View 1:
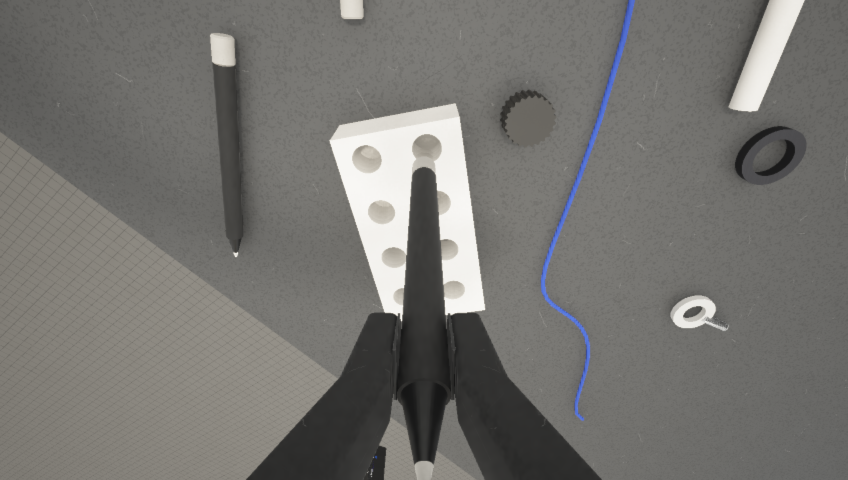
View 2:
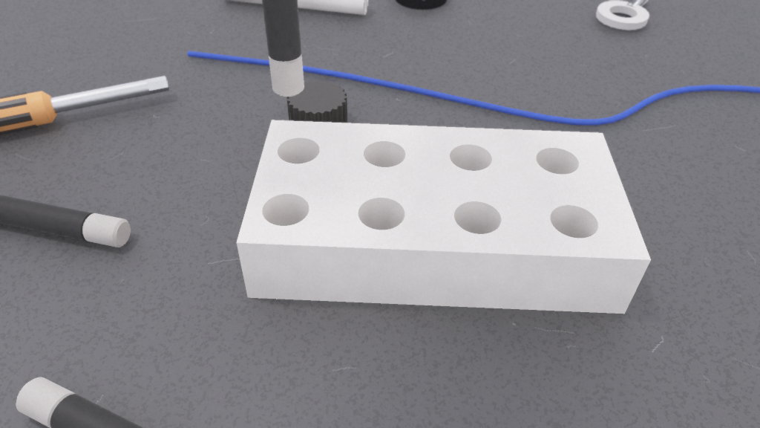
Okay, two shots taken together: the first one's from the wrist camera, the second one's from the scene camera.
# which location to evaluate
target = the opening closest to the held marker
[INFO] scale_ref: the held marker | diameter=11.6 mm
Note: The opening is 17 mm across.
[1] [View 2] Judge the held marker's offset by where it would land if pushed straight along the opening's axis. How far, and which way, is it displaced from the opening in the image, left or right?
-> 1.7 mm left

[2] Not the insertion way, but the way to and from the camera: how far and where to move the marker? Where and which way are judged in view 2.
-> 1.2 mm farther from the camera
